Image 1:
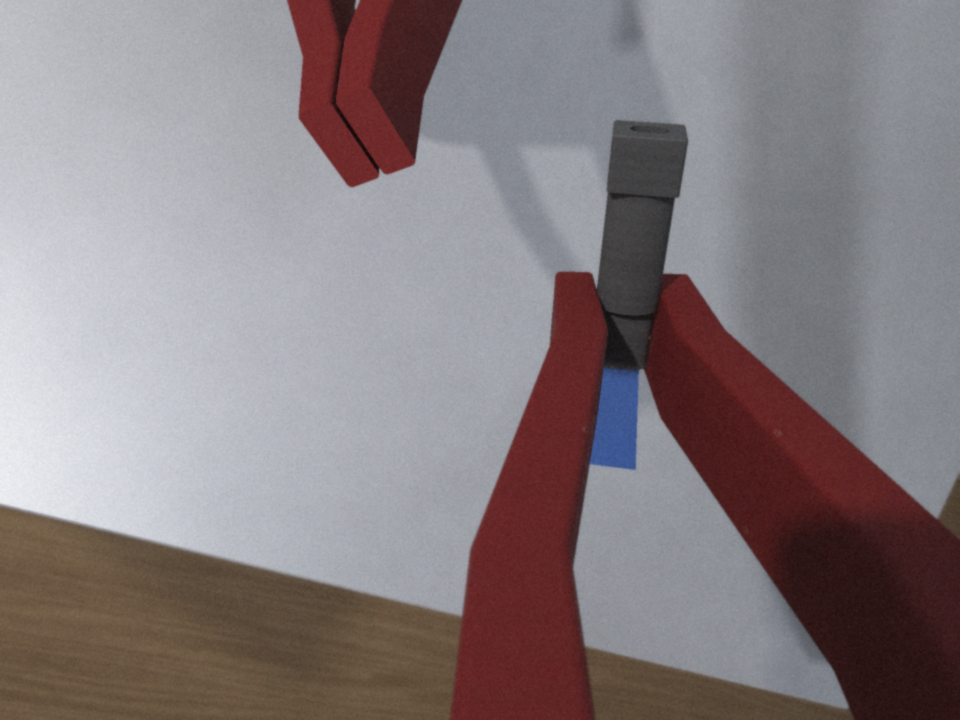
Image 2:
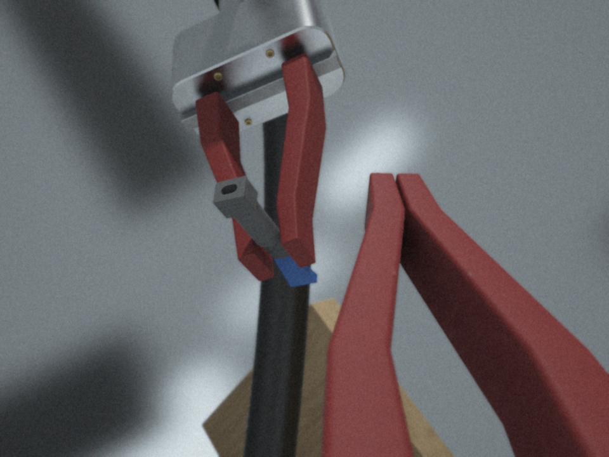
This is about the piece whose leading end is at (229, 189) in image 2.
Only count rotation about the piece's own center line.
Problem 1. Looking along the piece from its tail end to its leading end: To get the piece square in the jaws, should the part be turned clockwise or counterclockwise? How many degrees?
clockwise, 10°
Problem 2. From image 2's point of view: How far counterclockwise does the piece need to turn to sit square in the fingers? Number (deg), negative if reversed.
+10
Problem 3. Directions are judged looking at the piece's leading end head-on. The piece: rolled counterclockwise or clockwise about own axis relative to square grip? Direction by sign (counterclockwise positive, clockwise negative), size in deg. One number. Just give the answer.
-10
